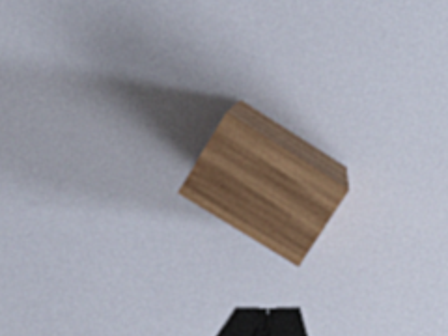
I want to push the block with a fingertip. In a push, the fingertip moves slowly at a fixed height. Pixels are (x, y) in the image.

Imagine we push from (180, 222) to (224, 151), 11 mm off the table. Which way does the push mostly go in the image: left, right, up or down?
up

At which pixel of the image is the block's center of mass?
(268, 179)

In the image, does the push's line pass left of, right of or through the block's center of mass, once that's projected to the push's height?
Left of it

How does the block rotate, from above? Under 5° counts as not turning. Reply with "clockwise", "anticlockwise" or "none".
clockwise
